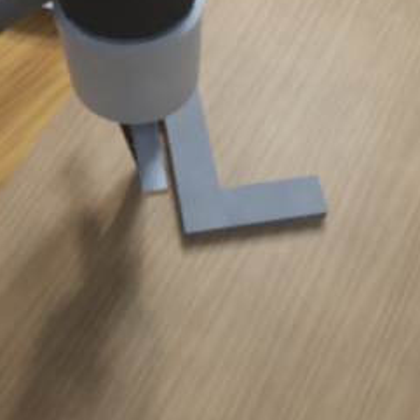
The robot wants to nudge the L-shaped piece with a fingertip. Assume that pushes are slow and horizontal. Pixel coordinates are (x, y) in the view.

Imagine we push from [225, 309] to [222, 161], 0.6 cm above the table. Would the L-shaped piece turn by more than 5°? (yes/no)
no
